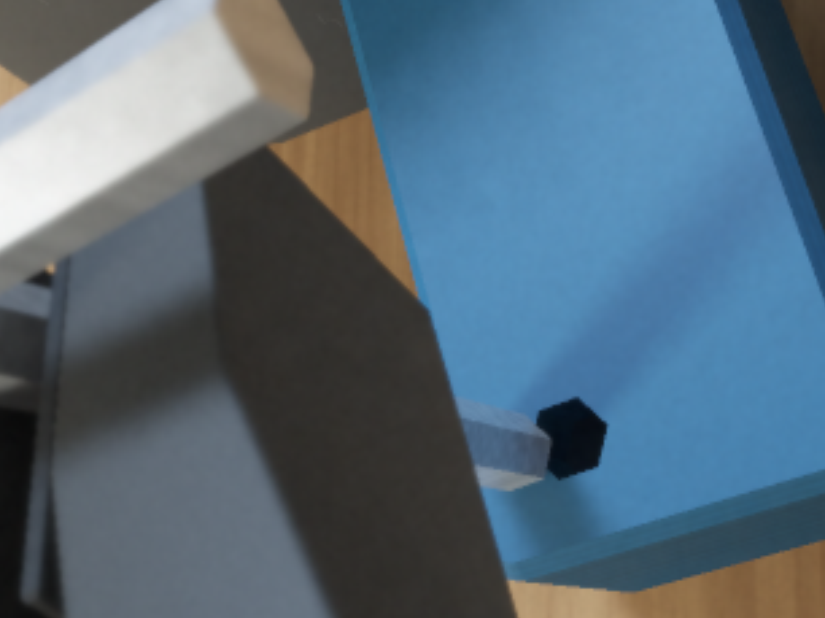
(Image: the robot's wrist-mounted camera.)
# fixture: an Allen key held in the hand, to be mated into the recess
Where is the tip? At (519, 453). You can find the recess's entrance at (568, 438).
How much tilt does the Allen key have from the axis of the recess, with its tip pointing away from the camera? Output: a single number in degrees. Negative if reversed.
-1

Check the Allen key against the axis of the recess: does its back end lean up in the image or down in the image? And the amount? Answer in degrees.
down, 1°

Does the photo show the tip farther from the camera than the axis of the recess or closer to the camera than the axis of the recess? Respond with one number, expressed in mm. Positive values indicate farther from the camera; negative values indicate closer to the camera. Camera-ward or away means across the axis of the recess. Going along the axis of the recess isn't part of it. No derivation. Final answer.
3.5

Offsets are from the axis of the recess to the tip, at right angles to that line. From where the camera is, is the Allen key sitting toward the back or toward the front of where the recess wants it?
back

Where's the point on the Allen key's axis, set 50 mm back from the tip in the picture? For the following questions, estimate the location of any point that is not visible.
(105, 364)

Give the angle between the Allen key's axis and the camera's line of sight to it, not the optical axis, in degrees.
26°

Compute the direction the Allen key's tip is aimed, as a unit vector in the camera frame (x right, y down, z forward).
[0.61, 0.15, 0.77]

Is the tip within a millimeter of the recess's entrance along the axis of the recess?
yes

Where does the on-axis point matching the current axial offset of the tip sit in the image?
(566, 438)

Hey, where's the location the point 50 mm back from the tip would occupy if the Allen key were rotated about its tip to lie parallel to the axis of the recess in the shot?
(129, 348)
